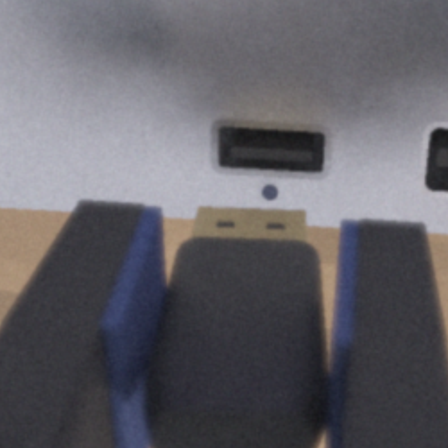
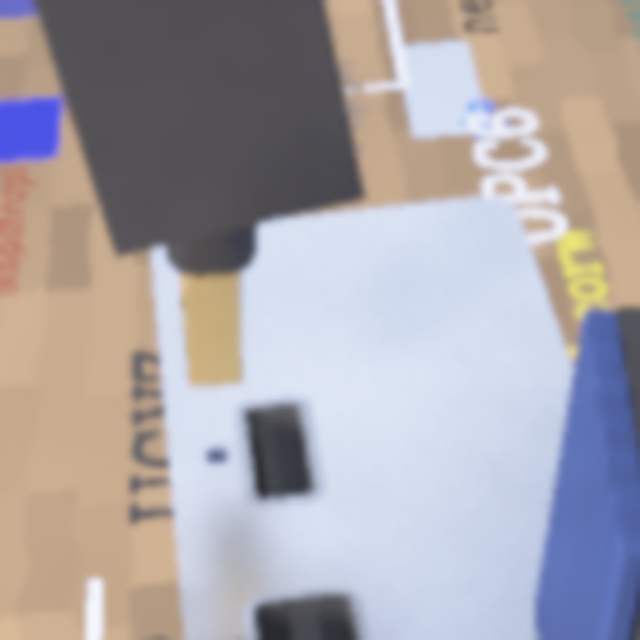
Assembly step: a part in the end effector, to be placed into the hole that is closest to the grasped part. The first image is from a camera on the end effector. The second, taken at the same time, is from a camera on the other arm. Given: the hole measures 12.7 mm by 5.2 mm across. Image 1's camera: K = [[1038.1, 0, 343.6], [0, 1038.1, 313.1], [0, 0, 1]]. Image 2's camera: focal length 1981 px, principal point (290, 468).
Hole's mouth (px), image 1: (271, 149)
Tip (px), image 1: (251, 226)
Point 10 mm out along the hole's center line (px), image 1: (264, 181)
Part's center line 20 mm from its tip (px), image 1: (245, 302)
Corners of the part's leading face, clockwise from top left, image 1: (197, 205), (306, 209), (304, 246), (197, 243)
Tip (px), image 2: (210, 341)
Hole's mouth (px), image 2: (278, 450)
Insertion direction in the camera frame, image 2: [0.06, 0.76, 0.64]
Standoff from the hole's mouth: 11 mm
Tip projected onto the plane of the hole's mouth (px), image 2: (222, 448)
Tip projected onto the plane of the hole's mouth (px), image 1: (260, 187)
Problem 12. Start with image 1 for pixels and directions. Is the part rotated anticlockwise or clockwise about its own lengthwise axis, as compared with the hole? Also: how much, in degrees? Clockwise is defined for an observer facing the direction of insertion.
0°
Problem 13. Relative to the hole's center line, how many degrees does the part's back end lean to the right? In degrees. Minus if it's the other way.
3
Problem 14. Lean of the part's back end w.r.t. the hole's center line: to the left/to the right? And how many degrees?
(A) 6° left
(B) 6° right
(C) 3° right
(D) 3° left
C
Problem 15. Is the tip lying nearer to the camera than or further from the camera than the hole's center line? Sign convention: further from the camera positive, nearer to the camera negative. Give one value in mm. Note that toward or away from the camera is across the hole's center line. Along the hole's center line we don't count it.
5
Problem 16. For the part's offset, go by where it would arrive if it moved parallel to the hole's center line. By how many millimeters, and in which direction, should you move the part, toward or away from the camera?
5 mm toward the camera
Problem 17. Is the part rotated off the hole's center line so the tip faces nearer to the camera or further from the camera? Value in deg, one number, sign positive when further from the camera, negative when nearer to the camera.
4
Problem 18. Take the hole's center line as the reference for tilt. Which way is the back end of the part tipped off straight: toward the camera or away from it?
The back end is tipped toward the camera.
